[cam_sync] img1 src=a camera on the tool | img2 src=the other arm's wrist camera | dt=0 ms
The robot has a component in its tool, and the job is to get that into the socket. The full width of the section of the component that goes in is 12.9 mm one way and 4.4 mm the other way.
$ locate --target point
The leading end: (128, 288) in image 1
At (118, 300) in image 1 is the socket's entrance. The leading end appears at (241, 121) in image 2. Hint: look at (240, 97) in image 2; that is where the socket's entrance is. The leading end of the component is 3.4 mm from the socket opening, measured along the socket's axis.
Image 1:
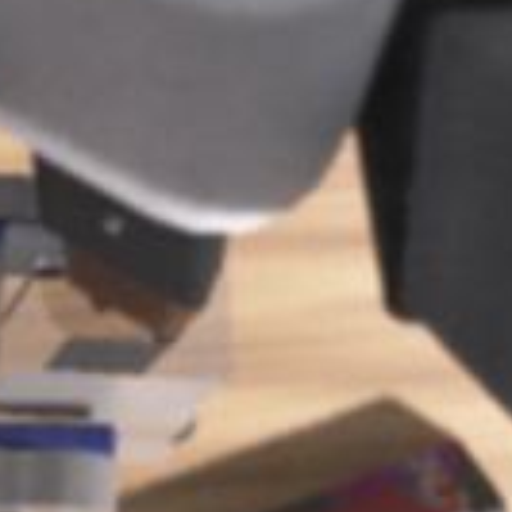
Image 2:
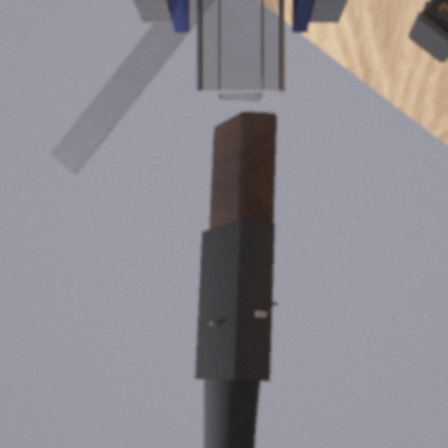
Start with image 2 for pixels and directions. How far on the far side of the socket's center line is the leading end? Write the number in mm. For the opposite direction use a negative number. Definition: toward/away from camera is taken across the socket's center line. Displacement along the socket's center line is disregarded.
0.0

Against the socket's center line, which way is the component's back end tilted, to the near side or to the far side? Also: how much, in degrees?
near side, 13.9 deg

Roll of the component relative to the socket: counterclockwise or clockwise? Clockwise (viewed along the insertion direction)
clockwise
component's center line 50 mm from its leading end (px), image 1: (134, 63)
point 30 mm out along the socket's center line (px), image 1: (222, 179)
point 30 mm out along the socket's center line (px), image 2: (240, 313)
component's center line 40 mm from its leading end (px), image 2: (229, 418)
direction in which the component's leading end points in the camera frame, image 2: [0.04, -0.98, 0.19]
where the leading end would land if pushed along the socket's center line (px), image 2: (241, 97)
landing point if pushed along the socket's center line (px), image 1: (118, 299)

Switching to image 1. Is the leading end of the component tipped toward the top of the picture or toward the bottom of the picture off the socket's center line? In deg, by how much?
up, 2.1 deg

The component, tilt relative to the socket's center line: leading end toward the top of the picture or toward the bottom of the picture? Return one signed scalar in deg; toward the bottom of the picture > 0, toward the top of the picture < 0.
-2.1
